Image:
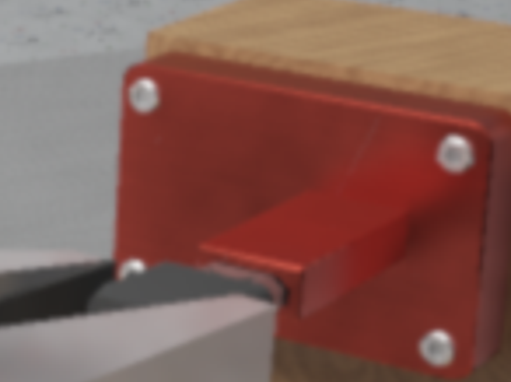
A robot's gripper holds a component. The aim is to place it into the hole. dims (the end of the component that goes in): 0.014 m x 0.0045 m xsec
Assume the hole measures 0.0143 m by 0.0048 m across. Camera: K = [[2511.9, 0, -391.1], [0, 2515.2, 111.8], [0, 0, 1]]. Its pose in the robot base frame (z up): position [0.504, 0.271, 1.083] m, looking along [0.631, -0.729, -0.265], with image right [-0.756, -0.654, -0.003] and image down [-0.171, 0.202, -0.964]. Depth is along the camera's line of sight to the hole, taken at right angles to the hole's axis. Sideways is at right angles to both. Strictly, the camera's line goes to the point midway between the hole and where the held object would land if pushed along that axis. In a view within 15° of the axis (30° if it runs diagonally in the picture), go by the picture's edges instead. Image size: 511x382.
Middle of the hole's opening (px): (247, 283)
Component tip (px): (242, 282)
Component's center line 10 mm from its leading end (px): (211, 295)
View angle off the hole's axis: 31.5 deg
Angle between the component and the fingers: 4.6 deg
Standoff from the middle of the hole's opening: 0.3 mm
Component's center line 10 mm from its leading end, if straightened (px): (211, 299)
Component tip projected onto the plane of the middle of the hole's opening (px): (243, 282)

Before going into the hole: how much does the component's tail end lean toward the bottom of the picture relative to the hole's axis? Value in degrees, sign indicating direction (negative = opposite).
-2.9

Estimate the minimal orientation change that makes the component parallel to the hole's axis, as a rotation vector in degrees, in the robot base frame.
[-3, 0, 0]

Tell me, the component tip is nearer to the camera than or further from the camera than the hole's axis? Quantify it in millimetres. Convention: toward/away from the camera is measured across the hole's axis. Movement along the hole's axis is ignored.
0.6 mm further

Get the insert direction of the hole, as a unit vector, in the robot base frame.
[0.00, -1.00, 0.00]

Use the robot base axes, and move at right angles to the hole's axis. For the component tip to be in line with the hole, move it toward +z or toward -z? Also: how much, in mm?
0.0 mm
